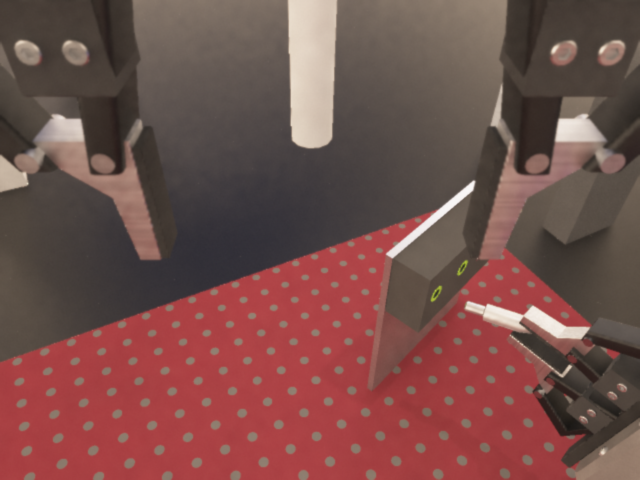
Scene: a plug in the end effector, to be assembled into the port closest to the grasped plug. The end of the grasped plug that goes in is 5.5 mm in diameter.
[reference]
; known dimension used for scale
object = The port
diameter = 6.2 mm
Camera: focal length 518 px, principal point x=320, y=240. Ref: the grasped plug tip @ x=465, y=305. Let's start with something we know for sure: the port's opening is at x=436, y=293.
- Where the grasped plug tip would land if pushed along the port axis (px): x=440, y=290
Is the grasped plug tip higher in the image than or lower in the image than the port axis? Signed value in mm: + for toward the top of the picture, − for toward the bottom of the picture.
3
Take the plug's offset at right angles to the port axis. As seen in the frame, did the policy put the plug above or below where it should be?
Above
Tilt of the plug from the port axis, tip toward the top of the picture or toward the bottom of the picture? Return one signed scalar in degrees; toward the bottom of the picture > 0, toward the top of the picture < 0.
13.5
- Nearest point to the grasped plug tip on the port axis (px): x=461, y=308
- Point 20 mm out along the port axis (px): x=467, y=312
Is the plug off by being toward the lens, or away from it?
Away from the lens, 4 mm.
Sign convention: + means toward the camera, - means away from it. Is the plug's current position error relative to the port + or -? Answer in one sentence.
The error is -.
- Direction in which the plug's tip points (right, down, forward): [-0.87, -0.27, 0.40]
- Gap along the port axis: 16 mm
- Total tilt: 14.5°
